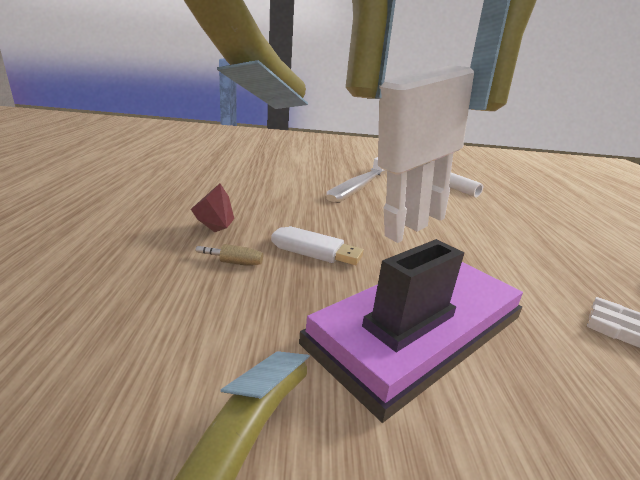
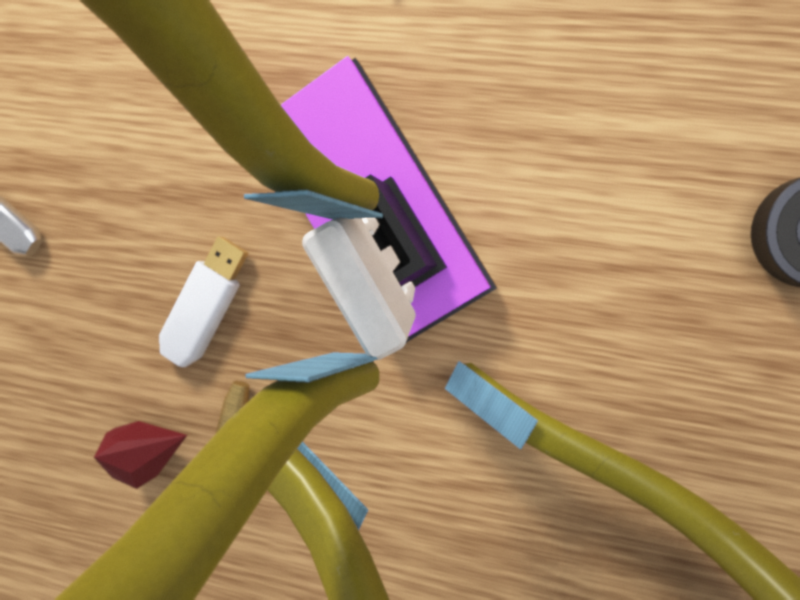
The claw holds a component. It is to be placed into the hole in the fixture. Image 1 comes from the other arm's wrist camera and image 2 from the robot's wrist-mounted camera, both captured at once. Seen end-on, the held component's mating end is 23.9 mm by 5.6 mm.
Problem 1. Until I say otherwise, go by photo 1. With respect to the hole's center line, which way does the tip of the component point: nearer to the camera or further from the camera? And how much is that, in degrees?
Further, 8°
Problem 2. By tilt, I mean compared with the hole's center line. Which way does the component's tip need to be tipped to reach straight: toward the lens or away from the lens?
Toward the lens, by 8°.
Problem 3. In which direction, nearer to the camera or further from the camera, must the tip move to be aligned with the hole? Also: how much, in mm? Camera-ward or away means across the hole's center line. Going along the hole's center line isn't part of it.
Further, 8 mm
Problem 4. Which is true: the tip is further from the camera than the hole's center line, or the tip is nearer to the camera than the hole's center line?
Nearer
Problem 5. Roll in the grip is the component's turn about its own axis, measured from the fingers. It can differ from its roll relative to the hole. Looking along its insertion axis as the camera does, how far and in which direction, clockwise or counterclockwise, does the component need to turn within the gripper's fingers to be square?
It needs to turn 28° clockwise in the fingers.
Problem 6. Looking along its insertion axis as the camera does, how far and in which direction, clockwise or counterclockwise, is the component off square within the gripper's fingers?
It's 28° counterclockwise off square in the fingers.
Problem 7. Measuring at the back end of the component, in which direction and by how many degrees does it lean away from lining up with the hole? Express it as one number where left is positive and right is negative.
+6°
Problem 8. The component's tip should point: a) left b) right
a
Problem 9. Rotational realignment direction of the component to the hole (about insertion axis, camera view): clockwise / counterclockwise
counterclockwise
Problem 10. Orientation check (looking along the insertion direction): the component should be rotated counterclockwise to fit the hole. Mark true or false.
True
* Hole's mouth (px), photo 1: [424, 256]
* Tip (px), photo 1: [415, 226]
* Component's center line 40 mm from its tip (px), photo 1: [427, 92]
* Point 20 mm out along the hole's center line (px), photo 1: [438, 201]
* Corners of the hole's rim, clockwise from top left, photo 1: [394, 261], [438, 244], [452, 251], [409, 270]
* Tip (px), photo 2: [386, 258]
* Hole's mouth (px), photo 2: [380, 230]
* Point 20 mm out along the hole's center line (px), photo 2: [361, 226]
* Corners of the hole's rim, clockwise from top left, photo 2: [349, 200], [367, 188], [411, 261], [393, 273]
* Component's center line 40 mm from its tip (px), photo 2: [357, 288]
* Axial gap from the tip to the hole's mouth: 13 mm
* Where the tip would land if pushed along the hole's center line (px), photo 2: [396, 259]
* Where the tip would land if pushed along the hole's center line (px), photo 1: [407, 263]
